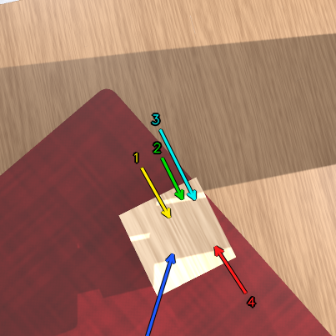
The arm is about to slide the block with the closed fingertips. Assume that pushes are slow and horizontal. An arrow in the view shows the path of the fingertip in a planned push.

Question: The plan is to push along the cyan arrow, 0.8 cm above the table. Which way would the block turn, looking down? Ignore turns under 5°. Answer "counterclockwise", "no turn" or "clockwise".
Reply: clockwise
